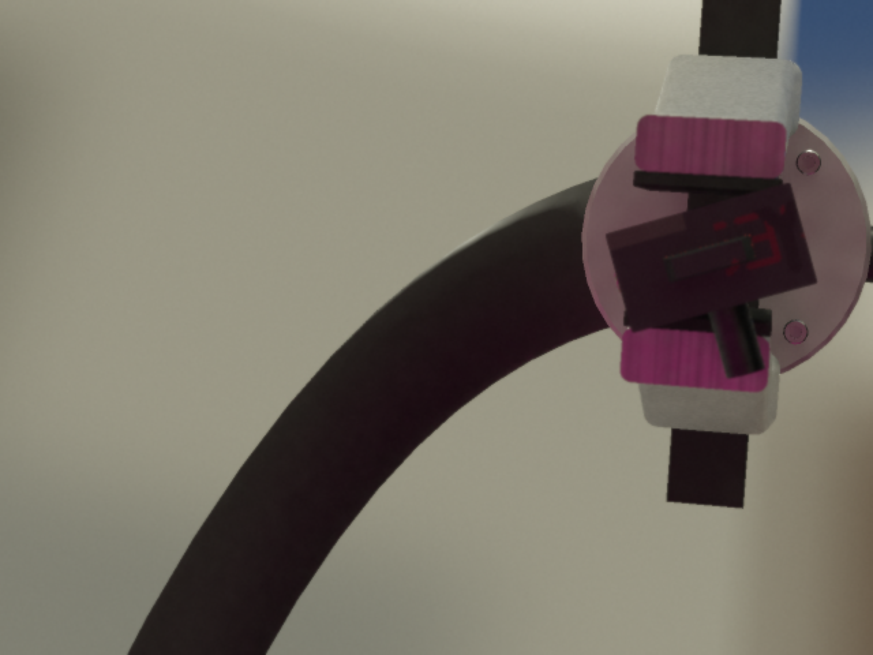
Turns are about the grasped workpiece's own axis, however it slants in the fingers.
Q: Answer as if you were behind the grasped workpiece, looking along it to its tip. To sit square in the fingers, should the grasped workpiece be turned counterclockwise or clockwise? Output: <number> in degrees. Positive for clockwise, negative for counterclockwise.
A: -19
